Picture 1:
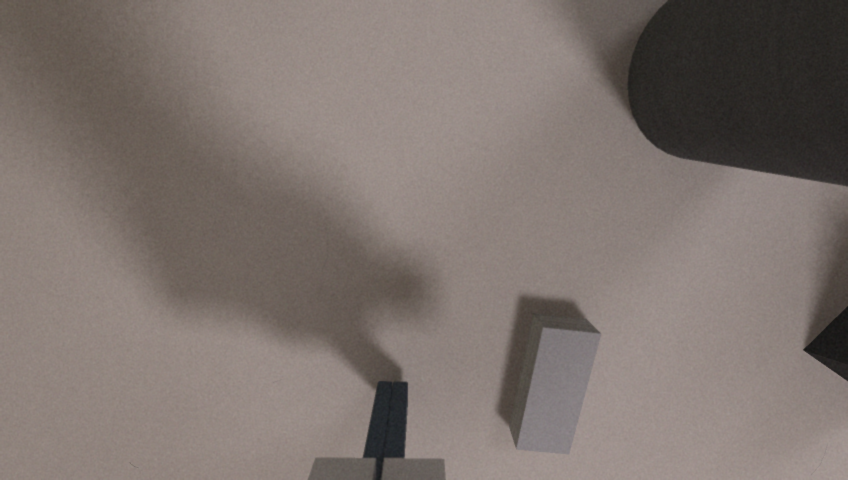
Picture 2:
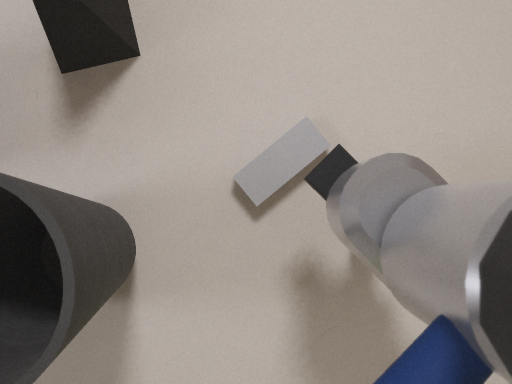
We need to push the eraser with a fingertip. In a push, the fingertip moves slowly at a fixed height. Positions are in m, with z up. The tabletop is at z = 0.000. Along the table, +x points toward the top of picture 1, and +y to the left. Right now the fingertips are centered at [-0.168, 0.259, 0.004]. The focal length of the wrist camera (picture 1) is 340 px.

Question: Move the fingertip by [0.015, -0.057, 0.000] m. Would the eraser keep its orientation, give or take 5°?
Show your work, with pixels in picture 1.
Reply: The push goes from [392, 392] to [547, 357].
In picture 1, it goes mostly right.
The center of mass is at [551, 384].
The push's line passes above the center of mass.
Pushing right, above the center of mass, turns it clockwise.
Answer: No.

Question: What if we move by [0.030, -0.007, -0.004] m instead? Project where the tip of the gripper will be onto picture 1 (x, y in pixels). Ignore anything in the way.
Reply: [411, 315]
